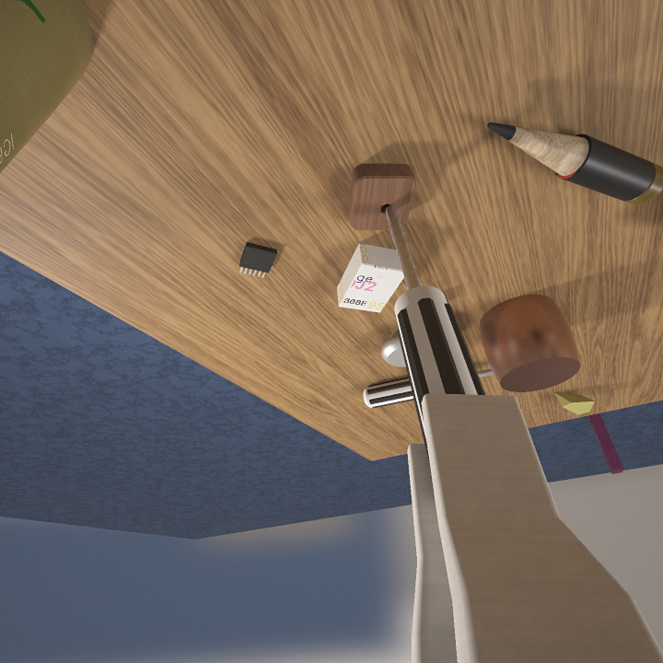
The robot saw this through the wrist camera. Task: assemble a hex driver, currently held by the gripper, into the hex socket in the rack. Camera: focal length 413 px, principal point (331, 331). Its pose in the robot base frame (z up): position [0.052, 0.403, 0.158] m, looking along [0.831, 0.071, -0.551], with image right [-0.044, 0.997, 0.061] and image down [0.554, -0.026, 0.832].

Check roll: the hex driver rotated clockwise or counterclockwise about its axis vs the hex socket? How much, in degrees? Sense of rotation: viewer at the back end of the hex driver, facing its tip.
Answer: Can't tell exactly from this view: probably between 5° clockwise and 23° counterclockwise. A closer look or another angle would help.
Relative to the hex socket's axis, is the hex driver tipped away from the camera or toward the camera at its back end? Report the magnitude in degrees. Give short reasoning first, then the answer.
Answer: Tip at (390, 209)
50 mm back along its center line: (412, 280)
If it were straight, that would be at (408, 295)
The difference has a component of 12.8 px toward the camera
At about 1.61 px/mm, that's 12.8 / 1.61 = 8.0 mm
Its back end leans asin(8.0 / 50) = 9° that way, so its tip points away from the camera
So: Toward, 9°
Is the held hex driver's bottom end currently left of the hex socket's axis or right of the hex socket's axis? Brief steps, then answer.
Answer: Tip at (390, 209), hex socket at (386, 209)
Gap along the axis ≈ 0.5 mm
Pushed straight in, it lands at (390, 208)
Its miss has a component of 3.3 px right
Scale that way ≈ 2.23 px/mm
Offset = 3.3 / 2.23 = 1.5 mm
So: Right
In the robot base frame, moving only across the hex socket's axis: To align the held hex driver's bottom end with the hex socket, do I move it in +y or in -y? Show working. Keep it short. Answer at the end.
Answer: Move right ≈ -1.5 mm, along [-0.31, 0.95, 0.00]
Move away from the camera ≈ -0.4 mm, along [0.95, 0.31, 0.00]
y: -1.5 × 0.95 + -0.4 × 0.31 = -1.5 mm
So: -y
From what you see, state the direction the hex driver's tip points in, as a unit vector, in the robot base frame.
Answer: [0.17, 0.00, -0.99]
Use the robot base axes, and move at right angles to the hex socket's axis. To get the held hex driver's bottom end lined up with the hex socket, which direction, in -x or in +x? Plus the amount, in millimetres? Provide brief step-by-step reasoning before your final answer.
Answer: Move right ≈ -1.5 mm, along [-0.31, 0.95, 0.00]
Move away from the camera ≈ -0.4 mm, along [0.95, 0.31, 0.00]
x: -1.5 × -0.31 + -0.4 × 0.95 = 0.1 mm
So: +x, 0.1 mm
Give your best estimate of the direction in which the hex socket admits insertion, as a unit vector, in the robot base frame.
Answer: [0.00, 0.00, -1.00]
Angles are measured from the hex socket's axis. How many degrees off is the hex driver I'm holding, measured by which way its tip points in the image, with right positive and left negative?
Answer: -3°
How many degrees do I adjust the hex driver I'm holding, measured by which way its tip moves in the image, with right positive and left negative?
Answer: 3°
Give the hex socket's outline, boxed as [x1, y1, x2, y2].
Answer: [381, 204, 392, 213]
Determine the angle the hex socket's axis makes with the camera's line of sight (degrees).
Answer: 41°
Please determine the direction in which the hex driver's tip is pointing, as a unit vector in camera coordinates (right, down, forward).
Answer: [-0.07, -0.73, 0.68]
